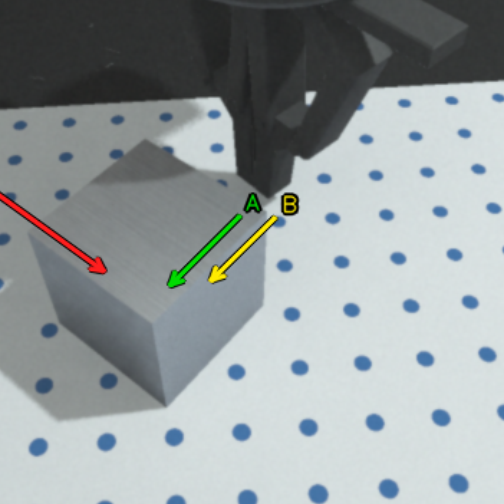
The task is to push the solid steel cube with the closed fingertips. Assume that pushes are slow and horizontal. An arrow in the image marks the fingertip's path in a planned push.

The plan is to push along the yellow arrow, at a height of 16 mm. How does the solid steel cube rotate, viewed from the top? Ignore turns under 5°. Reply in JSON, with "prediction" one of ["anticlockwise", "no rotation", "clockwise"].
{"prediction": "clockwise"}
